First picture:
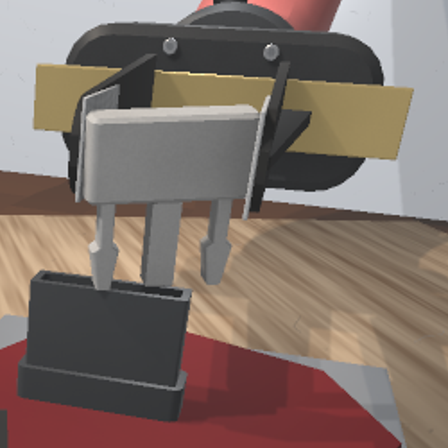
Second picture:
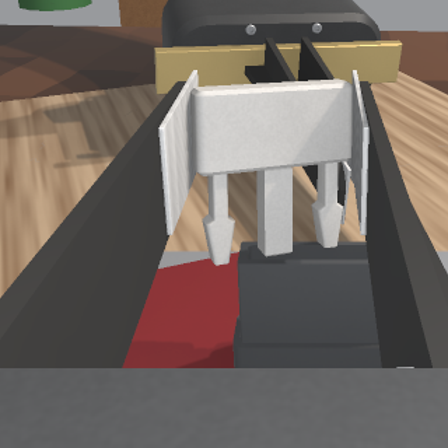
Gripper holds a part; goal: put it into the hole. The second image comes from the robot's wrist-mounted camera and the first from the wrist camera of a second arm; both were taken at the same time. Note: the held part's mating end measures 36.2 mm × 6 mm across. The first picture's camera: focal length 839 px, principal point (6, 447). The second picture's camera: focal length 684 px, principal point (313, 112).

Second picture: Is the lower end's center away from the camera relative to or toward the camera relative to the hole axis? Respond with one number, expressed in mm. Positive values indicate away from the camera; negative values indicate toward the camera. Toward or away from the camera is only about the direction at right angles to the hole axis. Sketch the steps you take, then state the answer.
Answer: The second picture: lower end at (274, 251), hole at (319, 252)
The first picture: lower end at (156, 282), hole at (111, 284)
Let g be the gap along the axis, d the offset away from the second picture's camera, and s the offset to the right in the second picture
s ≈ -11.4 mm
In the second picture it looks 0.2 mm out along the axis: 0.86 g + 0.52 d + 0.02 s = 0.2
In the first picture it looks 1.6 mm out along the axis: 0.96 g - 0.28 d + 0.04 s = 1.6
Solving: g = 1.6 mm, d = -1.8 mm
=> -1.8
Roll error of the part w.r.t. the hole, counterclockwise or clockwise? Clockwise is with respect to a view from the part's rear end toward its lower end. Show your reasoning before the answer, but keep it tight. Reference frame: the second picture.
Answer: Across its lower end, its midline runs from (212, 260) to (333, 242)
Matched to the hole, that would run from (210, 251) to (338, 251)
So it's rolled about 23° counterclockwise
=> Counterclockwise
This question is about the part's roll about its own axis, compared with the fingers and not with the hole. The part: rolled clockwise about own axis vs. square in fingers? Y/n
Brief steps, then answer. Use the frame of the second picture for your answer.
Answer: Across its lower end, its midline runs from (212, 260) to (333, 242)
Square in the fingers, that would run from (210, 251) to (339, 251)
So it's rolled about 23° counterclockwise
=> No
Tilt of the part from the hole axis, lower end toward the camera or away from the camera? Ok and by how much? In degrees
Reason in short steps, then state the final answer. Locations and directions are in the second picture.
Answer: Lower end at (274, 251)
30 mm back along its center line: (274, 136)
If it were straight, that would be at (272, 141)
The difference has a component of 7.0 px away from the camera
At about 1.53 px/mm, that's 7.0 / 1.53 = 4.6 mm
Its rear end leans asin(4.6 / 30) = 9° that way, so its lower end points toward the camera
=> Toward, 9°
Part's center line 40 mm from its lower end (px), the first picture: (172, 124)
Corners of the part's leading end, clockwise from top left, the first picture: (92, 280), (213, 274), (220, 284), (96, 290)
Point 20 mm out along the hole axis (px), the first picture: (119, 207)
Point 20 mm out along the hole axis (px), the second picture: (319, 182)
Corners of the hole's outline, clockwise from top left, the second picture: (248, 245), (390, 245), (393, 259), (245, 259)
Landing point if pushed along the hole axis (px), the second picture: (275, 256)
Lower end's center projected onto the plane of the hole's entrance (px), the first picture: (155, 288)
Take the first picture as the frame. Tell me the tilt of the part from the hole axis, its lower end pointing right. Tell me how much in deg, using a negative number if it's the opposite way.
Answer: 1
